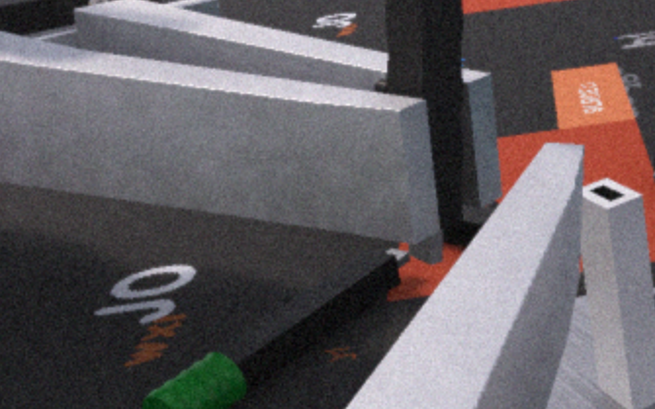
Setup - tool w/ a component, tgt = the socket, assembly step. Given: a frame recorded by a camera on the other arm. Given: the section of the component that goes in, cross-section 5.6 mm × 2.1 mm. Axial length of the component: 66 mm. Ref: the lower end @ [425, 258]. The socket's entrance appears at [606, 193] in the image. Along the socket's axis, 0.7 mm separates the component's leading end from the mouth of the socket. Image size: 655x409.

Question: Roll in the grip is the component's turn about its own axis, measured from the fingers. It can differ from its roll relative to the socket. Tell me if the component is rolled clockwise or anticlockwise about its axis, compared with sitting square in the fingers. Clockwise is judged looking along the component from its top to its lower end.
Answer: Clockwise

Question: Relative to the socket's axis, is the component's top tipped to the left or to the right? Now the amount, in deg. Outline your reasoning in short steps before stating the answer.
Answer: Lower end at [425, 258]
30 mm back along its center line: [424, 62]
If it were straight, that would be at [391, 68]
The difference has a component of 32.5 px to the right
At about 7.07 px/mm, that's 32.5 / 7.07 = 4.6 mm
Its top leans asin(4.6 / 30) = 9° that way, so its lower end points to the left
=> Right, 9°

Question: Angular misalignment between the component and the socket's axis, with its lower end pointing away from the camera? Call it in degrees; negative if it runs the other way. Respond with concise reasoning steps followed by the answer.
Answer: If it were straight, the component would be seen about 65° from end-on
It's seen about 68° from end-on
Its top leans 68 - 65 = 3° further from the camera, so its lower end points nearer to the camera
=> -3

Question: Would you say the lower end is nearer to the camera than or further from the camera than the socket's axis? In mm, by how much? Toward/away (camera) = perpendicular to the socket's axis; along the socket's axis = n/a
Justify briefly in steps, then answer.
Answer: Lower end at [425, 258], socket at [606, 193]
Gap along the axis ≈ 0.7 mm
Pushed straight in, it lands at [426, 262]
Its miss has a component of 37.9 px nearer to the camera
Scale that way ≈ 2.67 px/mm
Offset = 37.9 / 2.67 = 14.2 mm
=> Nearer, 14.2 mm

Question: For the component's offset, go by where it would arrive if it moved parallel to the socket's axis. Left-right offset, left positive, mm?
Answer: 29.7 mm

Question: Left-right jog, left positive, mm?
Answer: -29.7 mm

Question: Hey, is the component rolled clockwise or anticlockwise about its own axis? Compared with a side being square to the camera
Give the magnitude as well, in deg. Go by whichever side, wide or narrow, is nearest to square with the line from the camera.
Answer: Anticlockwise, 36°

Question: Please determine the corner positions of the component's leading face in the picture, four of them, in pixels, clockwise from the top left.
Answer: [408, 255], [420, 251], [442, 262], [430, 265]

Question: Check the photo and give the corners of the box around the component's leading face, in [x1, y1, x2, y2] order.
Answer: [408, 251, 442, 265]

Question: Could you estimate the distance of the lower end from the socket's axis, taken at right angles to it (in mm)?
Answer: 32.9 mm
